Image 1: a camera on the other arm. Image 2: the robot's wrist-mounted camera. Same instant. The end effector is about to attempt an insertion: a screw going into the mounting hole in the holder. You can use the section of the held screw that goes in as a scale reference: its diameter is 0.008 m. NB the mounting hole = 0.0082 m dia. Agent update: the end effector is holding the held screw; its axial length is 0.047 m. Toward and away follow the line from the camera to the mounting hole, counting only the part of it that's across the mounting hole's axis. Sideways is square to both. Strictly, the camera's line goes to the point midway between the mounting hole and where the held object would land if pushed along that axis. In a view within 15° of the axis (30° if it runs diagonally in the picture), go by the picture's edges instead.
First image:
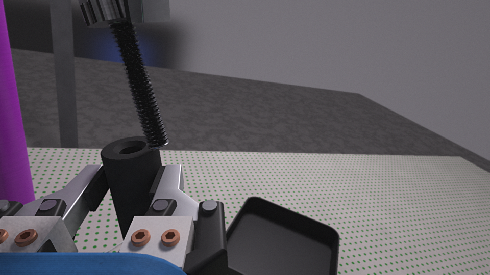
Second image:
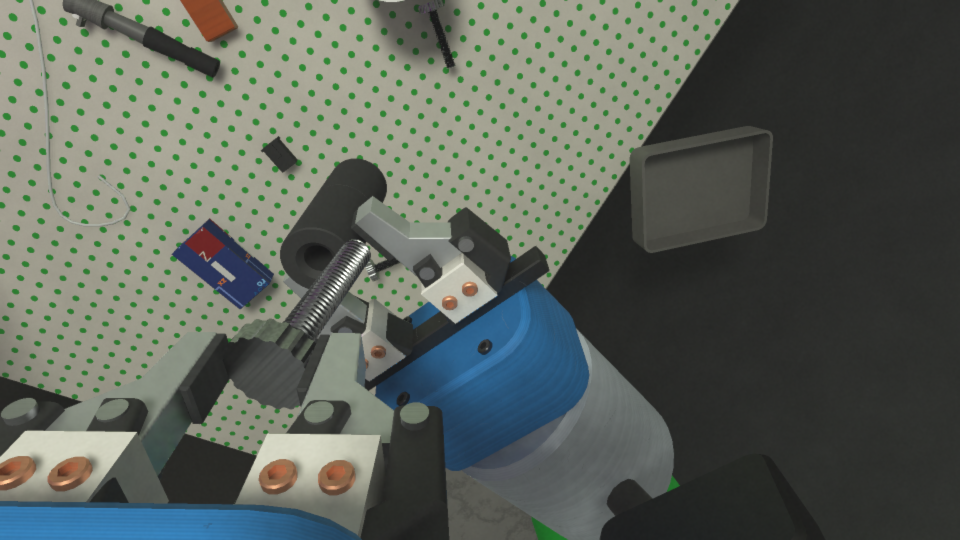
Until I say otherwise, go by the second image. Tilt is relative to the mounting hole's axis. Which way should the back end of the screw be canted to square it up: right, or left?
It should be canted right.
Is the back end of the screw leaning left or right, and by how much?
Left, 7°
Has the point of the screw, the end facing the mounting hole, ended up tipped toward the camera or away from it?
Toward the camera
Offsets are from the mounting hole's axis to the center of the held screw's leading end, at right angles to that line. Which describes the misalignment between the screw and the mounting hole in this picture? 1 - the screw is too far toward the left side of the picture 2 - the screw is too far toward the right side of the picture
2
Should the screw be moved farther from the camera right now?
Yes
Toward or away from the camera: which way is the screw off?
Toward the camera
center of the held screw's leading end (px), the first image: (158, 145)
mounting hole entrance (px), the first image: (130, 146)
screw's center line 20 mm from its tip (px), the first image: (142, 90)
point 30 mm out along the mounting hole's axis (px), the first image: (112, 66)
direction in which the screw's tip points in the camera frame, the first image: [0.18, 0.92, 0.34]
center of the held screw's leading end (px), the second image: (357, 251)
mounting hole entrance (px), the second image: (317, 261)
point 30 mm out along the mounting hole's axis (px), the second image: (280, 327)
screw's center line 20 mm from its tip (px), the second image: (326, 294)
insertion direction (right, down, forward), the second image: [0.02, -0.51, 0.86]
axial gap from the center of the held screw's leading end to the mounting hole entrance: 2 mm
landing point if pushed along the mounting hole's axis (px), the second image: (359, 247)
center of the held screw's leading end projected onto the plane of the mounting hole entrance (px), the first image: (159, 151)
